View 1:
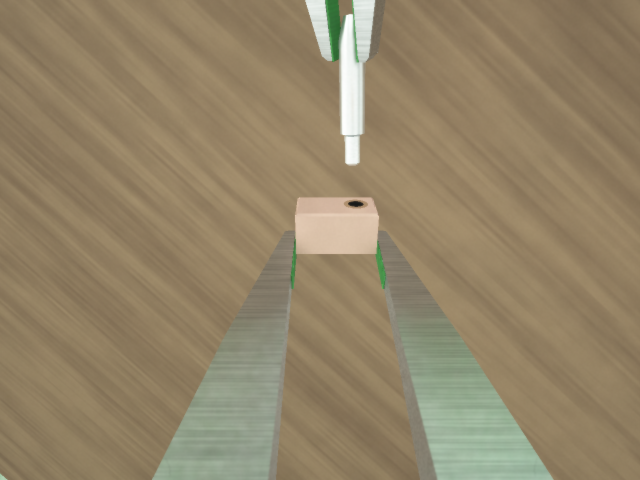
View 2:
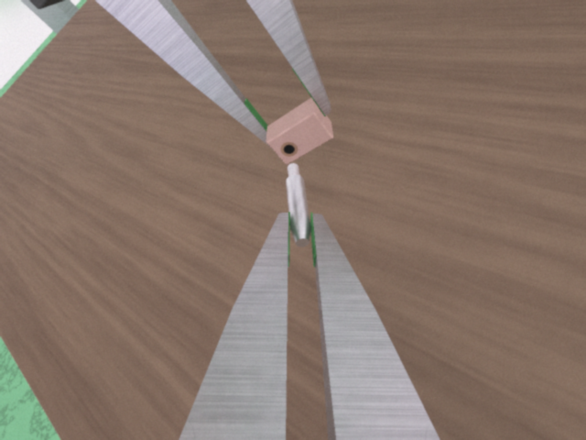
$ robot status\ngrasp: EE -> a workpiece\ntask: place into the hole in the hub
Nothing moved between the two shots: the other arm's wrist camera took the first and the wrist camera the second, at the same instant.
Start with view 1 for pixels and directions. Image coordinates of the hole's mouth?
(355, 204)
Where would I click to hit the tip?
(352, 164)
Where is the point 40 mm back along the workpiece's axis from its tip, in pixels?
(352, 42)
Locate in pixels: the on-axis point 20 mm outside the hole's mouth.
(358, 151)
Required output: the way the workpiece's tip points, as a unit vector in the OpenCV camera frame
[0.03, 0.93, 0.36]
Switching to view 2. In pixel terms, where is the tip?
(292, 166)
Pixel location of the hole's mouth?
(289, 149)
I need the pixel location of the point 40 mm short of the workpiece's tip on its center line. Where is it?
(300, 228)
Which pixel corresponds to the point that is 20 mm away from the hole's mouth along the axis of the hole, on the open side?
(288, 173)
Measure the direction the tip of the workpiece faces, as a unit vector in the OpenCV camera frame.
[-0.08, -0.75, 0.65]
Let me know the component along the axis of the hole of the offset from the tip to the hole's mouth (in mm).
15.0 mm
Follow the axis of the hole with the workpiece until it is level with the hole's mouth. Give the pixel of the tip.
(292, 149)
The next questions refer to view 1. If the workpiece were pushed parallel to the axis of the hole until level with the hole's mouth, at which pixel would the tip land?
(351, 203)
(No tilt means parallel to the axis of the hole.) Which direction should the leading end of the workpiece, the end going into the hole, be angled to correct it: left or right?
left
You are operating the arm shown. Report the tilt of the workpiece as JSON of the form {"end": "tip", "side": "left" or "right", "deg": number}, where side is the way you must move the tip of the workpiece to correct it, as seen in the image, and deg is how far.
{"end": "tip", "side": "left", "deg": 2}
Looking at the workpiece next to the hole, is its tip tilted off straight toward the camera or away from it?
Its tip is tilted off toward the camera.
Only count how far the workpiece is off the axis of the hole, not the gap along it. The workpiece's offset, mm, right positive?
-1.8 mm
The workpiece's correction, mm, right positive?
1.8 mm
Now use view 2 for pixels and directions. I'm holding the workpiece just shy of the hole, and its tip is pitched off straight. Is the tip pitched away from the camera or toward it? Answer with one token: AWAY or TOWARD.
TOWARD
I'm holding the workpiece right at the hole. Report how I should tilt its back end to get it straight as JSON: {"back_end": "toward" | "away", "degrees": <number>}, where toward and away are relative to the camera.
{"back_end": "toward", "degrees": 3}
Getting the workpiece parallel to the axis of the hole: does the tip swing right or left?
right
